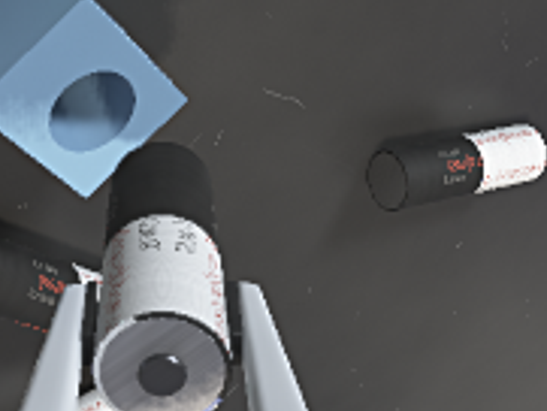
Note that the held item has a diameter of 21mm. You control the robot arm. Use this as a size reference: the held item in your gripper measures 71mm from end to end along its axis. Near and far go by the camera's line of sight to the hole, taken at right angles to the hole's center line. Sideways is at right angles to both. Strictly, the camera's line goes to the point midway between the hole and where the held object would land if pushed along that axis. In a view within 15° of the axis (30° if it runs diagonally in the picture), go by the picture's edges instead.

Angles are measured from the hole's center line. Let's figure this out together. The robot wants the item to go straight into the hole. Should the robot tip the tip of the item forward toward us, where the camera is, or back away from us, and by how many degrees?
Forward toward us, 30 degrees.

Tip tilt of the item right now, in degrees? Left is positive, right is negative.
-14°

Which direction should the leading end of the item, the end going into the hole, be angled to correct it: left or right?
left

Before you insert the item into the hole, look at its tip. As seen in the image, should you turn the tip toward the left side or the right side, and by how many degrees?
The left side, 14 degrees

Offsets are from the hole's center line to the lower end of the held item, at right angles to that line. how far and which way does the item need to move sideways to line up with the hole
1.1 mm left

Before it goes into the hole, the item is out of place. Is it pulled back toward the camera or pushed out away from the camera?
Pulled back

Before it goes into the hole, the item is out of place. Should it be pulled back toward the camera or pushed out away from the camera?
Pushed out
